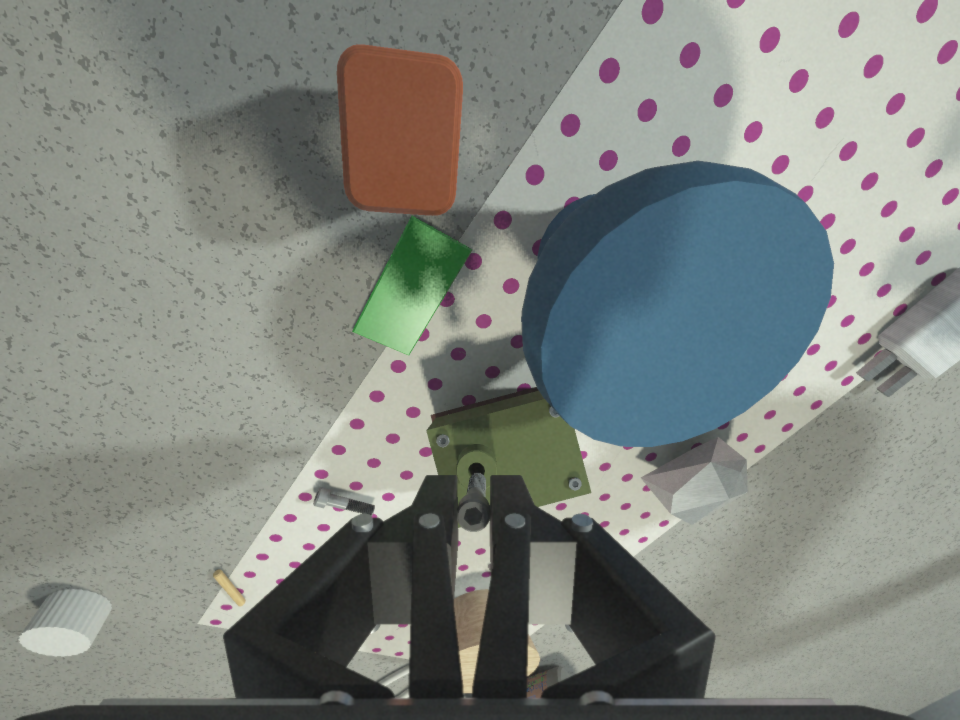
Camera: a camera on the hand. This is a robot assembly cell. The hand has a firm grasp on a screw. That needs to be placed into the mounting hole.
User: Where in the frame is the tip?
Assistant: (477, 481)
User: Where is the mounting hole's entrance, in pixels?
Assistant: (476, 470)
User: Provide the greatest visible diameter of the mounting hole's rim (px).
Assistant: 17 px
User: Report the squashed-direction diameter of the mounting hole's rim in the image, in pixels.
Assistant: 17 px
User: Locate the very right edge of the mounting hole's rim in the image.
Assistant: (484, 471)
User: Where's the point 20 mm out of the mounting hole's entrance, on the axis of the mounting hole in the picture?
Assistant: (475, 487)
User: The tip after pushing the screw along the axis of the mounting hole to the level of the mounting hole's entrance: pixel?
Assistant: (478, 473)
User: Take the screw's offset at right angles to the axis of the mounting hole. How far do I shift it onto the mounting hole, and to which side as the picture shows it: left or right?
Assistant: 0.6 mm to the left
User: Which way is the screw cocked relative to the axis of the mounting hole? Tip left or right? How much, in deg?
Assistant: Right, 1 deg
